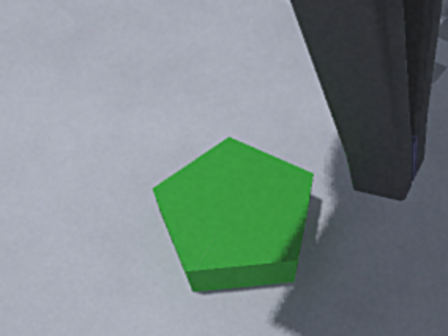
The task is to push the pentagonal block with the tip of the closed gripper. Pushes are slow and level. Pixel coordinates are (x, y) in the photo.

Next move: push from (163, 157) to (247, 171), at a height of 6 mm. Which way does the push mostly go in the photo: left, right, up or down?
right

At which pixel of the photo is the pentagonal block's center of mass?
(236, 215)

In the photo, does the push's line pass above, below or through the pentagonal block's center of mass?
Above it

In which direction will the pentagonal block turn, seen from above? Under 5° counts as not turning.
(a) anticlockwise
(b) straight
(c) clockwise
c
